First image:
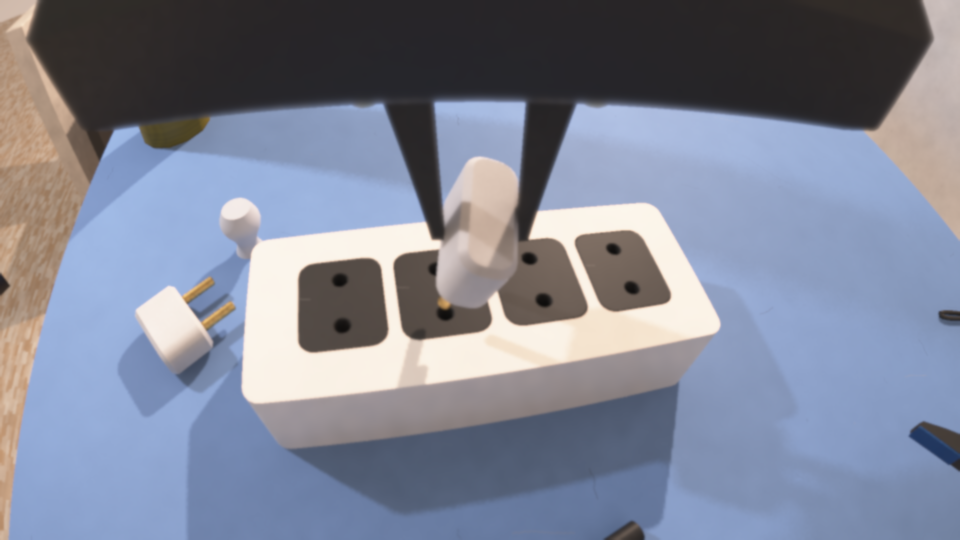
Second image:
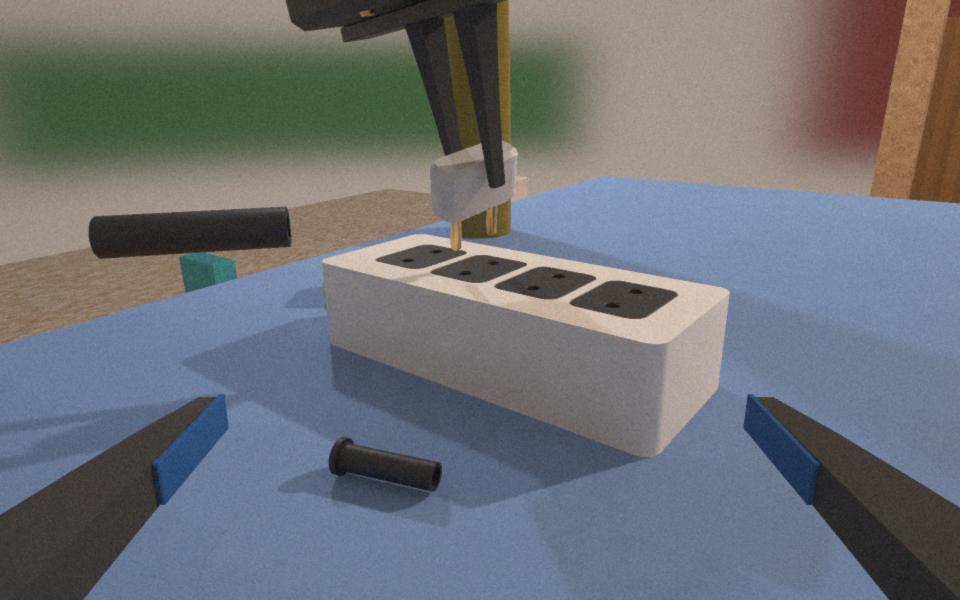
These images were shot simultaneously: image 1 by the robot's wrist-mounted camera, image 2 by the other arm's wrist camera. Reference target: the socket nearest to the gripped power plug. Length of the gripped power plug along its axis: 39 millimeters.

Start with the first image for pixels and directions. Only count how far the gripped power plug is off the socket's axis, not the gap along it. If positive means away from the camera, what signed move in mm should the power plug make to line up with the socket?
+4 mm
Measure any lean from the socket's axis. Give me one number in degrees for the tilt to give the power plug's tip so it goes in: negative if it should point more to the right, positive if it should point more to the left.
-16°
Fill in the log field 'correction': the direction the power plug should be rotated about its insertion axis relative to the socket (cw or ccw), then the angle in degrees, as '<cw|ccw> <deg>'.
ccw 12
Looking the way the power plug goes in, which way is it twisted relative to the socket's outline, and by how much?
Clockwise, 12°
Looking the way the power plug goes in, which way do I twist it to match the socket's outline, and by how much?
Counterclockwise, 12°
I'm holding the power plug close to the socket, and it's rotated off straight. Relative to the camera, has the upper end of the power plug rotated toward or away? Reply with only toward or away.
toward
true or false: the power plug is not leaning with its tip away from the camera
false
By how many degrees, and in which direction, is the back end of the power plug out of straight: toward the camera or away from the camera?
13°, toward the camera
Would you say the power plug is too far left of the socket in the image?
No
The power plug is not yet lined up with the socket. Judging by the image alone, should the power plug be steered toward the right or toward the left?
Toward the left
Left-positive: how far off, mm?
-2 mm
